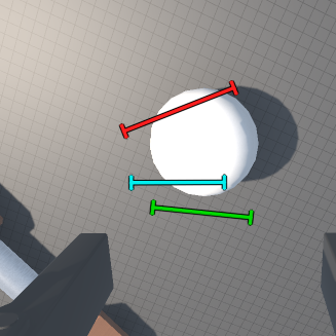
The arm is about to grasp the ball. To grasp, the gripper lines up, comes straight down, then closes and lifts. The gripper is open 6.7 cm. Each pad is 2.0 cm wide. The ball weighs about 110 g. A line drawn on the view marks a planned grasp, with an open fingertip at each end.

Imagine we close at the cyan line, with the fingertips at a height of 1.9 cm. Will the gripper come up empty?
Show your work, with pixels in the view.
Open fingertips: [131, 182] and [224, 182]
Way in: a finger hits the ball at [221, 187].
Answer: Yes
